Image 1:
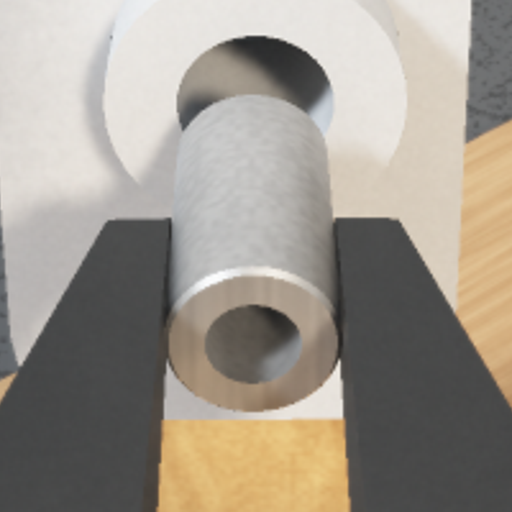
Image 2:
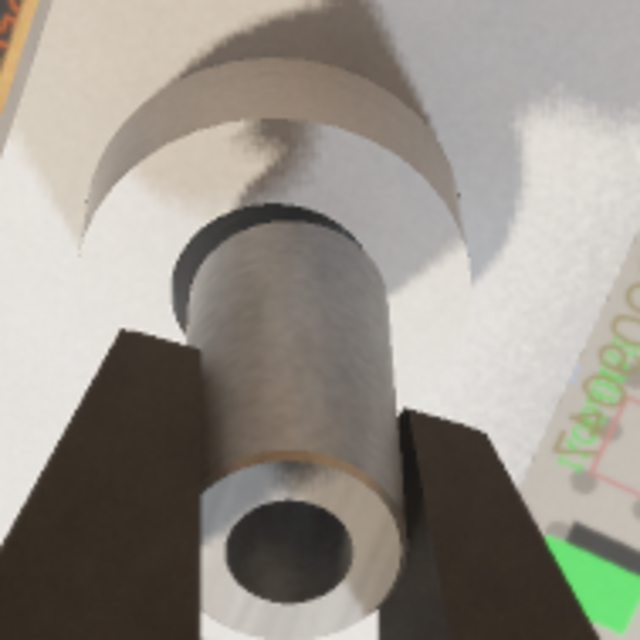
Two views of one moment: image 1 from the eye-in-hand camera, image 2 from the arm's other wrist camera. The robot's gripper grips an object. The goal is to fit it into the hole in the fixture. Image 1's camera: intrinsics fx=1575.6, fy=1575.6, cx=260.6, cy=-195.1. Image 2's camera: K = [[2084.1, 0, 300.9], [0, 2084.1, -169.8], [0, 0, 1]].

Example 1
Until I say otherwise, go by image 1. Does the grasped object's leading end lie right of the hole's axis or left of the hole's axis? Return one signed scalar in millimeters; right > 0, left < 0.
0
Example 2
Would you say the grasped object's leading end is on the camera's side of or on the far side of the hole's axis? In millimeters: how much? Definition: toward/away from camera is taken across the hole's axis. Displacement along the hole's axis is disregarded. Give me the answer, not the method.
far side, 2 mm
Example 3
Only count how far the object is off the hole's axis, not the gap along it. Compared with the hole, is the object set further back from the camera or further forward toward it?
Further back
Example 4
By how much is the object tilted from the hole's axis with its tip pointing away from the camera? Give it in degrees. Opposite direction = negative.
0
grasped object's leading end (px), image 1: [252, 160]
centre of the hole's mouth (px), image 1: [255, 105]
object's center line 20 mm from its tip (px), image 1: [253, 319]
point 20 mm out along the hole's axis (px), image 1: [256, 250]
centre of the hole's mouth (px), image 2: [273, 292]
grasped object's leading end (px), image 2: [288, 307]
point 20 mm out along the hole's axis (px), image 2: [271, 492]
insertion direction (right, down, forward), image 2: [-0.01, -0.36, 0.93]
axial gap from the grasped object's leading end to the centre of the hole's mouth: 5 mm
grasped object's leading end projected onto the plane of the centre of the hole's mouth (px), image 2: [288, 265]
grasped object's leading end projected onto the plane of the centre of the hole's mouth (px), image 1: [252, 128]
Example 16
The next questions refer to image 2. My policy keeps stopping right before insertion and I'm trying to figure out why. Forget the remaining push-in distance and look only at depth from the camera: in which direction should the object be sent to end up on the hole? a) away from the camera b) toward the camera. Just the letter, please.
a
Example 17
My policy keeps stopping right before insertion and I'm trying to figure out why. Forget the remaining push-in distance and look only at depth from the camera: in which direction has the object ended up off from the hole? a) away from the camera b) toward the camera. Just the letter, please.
b
